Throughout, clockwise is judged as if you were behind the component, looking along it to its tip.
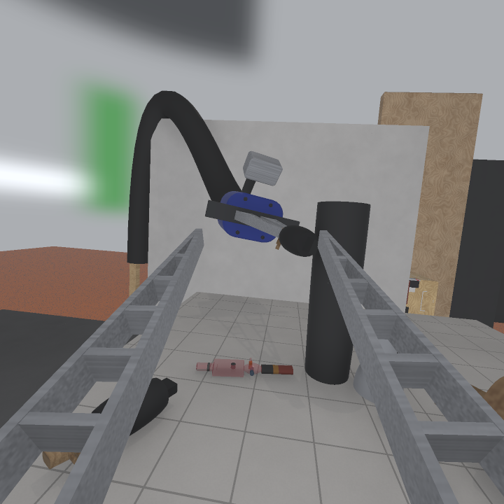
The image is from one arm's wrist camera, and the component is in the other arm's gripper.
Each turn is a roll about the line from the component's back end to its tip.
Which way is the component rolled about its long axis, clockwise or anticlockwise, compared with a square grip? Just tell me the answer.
Anticlockwise

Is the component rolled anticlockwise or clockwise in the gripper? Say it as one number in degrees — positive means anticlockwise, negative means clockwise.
+10
